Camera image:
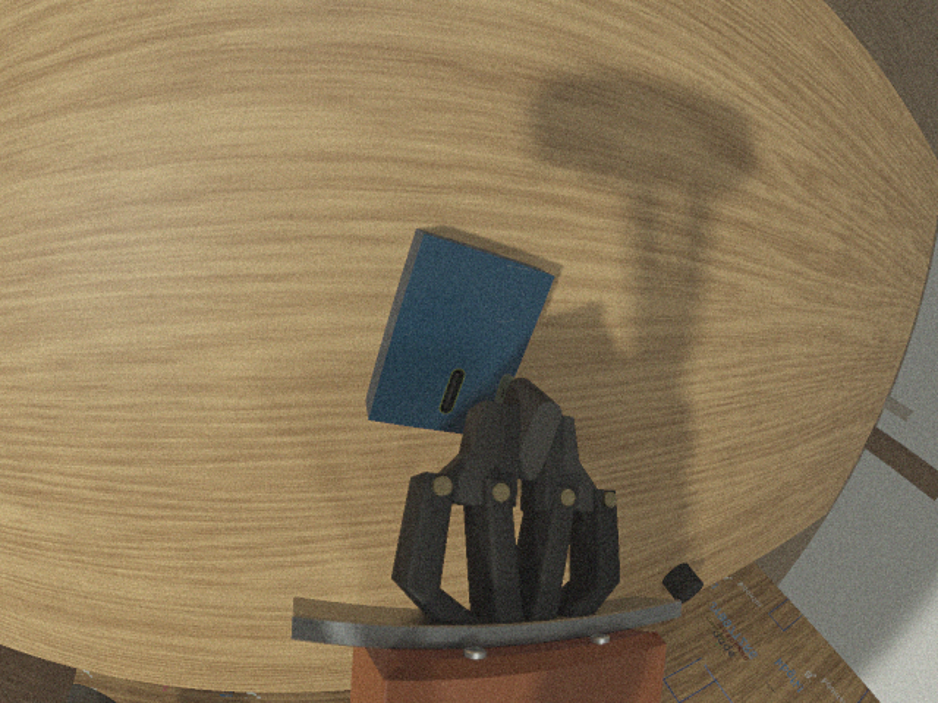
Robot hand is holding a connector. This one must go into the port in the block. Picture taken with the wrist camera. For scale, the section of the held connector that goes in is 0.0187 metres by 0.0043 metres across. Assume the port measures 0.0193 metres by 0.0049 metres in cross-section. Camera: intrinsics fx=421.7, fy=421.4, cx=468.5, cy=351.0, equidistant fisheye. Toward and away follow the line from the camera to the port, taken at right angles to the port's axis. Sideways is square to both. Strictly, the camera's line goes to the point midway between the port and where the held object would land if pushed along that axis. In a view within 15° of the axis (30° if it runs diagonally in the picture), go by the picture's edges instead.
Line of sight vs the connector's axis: 29°
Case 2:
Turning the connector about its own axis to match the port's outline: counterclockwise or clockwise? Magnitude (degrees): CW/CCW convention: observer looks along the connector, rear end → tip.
0°
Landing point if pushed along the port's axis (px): x=474, y=364
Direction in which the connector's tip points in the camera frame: [-0.25, -0.25, 0.93]
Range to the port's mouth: 16.3 cm
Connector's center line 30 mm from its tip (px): x=536, y=441
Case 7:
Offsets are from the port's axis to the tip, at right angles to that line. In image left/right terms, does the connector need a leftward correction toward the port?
Yes
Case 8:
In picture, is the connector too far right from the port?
Yes
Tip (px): x=500, y=400
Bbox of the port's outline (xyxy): [438, 368, 465, 413]
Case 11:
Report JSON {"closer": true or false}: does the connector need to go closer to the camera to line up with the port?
{"closer": false}
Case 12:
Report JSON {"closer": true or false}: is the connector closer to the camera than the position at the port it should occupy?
{"closer": true}
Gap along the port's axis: 27.7 mm
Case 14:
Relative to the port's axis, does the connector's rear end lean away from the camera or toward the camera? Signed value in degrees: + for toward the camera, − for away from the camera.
9
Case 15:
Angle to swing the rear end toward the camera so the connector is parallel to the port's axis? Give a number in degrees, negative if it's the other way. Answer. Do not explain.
-9
